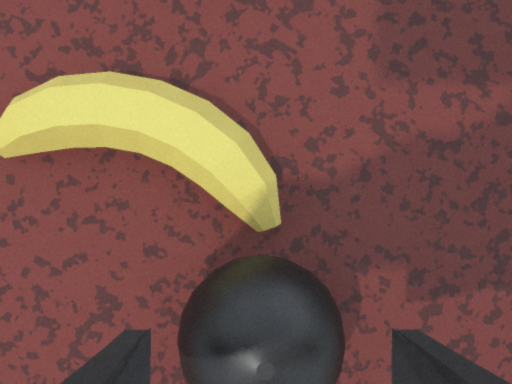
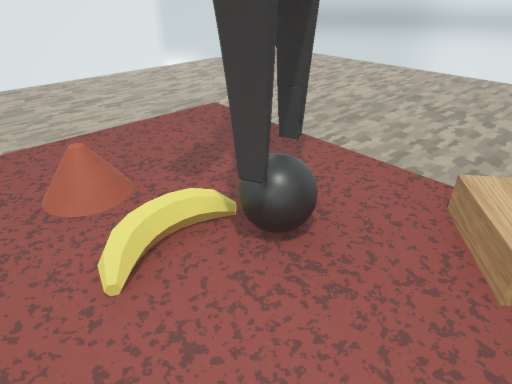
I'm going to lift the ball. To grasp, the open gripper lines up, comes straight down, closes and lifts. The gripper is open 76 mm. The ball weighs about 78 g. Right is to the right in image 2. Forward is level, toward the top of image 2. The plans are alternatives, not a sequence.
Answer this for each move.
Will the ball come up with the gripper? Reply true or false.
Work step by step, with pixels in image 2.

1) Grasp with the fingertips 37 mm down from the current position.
Open fingertips: (255, 222) and (287, 176)
Their height above the table: 25 mm
Way in: clear.
The fingers overlap it by 38 mm from their tips.
Width at the pads: 63 mm
Once gripped, the pads press on it head-on.
Weight: about 78 g
Center of mass: (277, 192), 4 mm horizontally from the middle of where it's gripped
The pads can hold that.
Answer: true

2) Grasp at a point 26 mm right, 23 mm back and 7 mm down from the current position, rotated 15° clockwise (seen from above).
Open fingertips: (282, 200) and (335, 159)
Their height above the table: 55 mm
Way in: clear.
Between the pads: nothing. They close 1 mm short of it.
Answer: false

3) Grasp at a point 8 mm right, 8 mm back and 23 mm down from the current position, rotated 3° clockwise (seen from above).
Open fingertips: (264, 212) and (300, 167)
Their height above the table: 39 mm
Way in: clear.
The fingers overlap it by 24 mm from their tips.
Width at the pads: 60 mm
Once gripped, the pads press on it about 10° from head-on.
Weight: about 78 g
Center of mass: (277, 192), 7 mm horizontally from the middle of where it's gripped
The pads can hold that.
Answer: true

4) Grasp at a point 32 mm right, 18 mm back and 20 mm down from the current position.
Open fingertips: (303, 216) and (328, 167)
Their height above the table: 43 mm
Way in: clear.
The fingers overlap it by 10 mm from their tips.
They only catch its edge, so the first finger pushes it aside.
Answer: false

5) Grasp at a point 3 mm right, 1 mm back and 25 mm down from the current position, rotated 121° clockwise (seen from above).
Open fingertips: (248, 168) and (310, 205)
Their height above the table: 37 mm
Way in: clear.
The fingers overlap it by 26 mm from their tips.
Width at the pads: 61 mm
Once gripped, the pads press on it about 10° from head-on.
Weight: about 78 g
Center of mass: (277, 192), 1 mm horizontally from the middle of where it's gripped
The pads can hold that.
Answer: true

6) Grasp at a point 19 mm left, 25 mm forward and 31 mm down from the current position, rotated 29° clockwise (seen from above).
Open fingertips: (213, 190) and (282, 164)
Their height above the table: 31 mm
Way in: clear.
The fingers overlap it by 15 mm from their tips.
They only catch its edge, so the first finger pushes it aside.
Answer: false

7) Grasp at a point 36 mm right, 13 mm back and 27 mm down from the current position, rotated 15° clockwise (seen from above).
Open fingertips: (294, 216) and (342, 175)
Their height above the table: 35 mm
Way in: clear.
The fingers overlap it by 18 mm from their tips.
They only catch its edge, so the first finger pushes it aside.
Answer: false

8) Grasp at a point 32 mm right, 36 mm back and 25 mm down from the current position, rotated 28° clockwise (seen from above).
Open fingertips: (281, 229) and (352, 190)
Their height above the table: 37 mm
Way in: clear.
Between the pads: nothing. They close 4 mm to the side of it.
Answer: false
